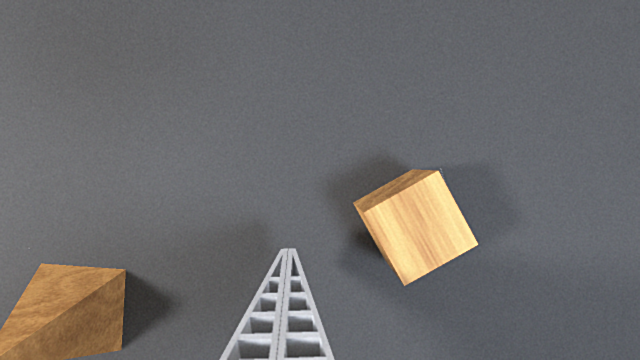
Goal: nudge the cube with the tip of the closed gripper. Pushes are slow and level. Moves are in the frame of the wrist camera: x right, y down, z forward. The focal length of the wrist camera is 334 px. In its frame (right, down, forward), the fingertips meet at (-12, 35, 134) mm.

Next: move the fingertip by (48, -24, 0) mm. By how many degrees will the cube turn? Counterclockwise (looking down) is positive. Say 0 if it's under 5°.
-23
